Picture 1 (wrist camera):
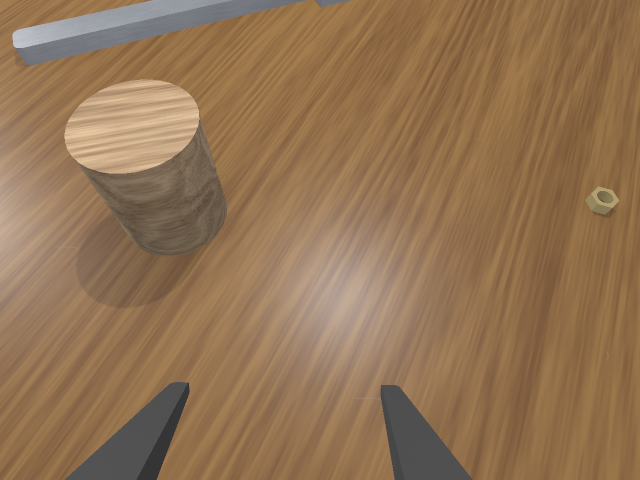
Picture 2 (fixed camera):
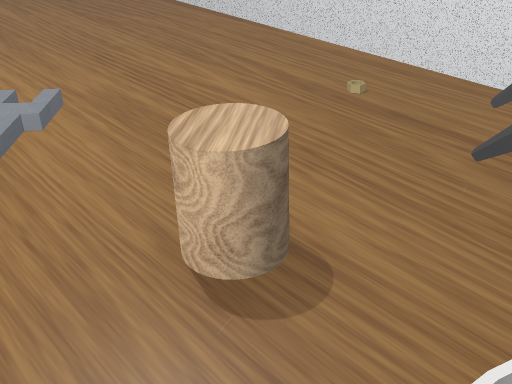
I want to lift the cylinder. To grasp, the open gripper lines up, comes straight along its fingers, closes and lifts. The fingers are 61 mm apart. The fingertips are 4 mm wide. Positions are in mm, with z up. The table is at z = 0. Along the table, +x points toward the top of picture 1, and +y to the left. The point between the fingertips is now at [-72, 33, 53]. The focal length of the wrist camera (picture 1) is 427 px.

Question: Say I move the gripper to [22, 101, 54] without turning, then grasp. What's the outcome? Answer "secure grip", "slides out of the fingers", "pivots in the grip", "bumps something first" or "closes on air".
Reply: secure grip

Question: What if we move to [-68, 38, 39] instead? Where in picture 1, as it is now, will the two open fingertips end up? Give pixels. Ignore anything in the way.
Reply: [186, 386] and [360, 388]

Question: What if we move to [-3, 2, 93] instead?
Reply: [289, 138] and [478, 141]

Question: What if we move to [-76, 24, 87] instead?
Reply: [189, 374] and [436, 377]

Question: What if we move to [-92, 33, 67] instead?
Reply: [163, 456] and [393, 458]

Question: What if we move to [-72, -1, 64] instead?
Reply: [296, 379] and [501, 382]

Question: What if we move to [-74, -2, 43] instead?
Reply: [301, 402] and [482, 404]

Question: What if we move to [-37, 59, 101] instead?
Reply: [67, 212] and [297, 215]

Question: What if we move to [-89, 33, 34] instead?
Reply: [195, 453] and [376, 455]
